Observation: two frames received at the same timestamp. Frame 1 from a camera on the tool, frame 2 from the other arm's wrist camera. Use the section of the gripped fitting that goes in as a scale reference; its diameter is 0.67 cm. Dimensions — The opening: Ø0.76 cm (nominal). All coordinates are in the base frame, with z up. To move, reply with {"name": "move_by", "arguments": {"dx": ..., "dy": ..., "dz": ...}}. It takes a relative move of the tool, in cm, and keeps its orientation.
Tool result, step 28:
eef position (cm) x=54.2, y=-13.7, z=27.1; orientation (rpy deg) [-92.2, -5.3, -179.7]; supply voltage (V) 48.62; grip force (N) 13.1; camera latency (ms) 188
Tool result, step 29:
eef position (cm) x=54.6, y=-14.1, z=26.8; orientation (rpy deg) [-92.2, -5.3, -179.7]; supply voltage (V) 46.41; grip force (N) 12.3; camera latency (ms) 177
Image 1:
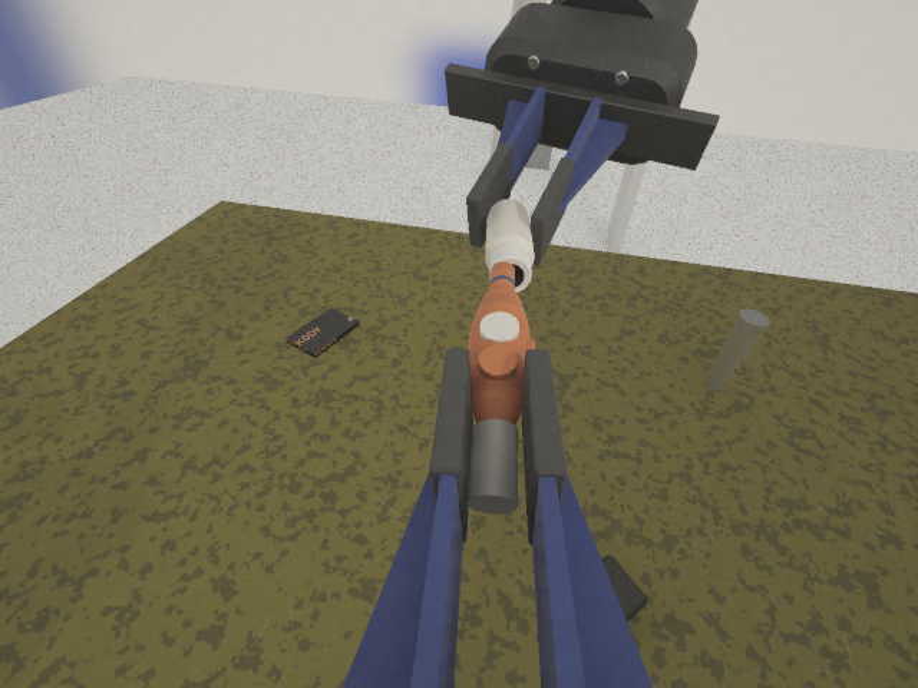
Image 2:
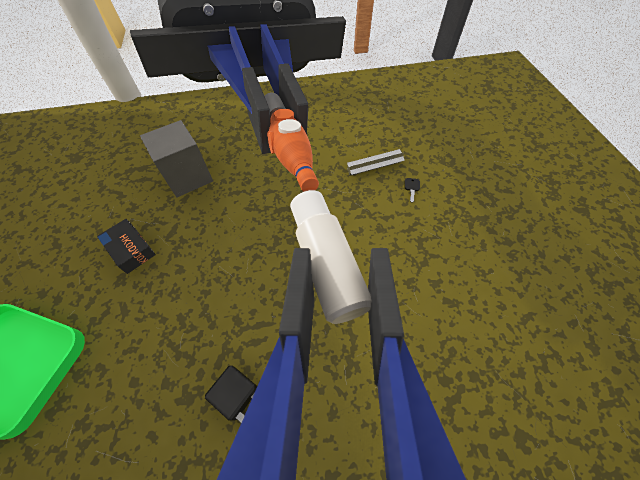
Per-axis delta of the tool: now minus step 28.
x=0.4, y=-0.4, z=-0.3

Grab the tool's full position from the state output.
x=54.6, y=-14.1, z=26.8
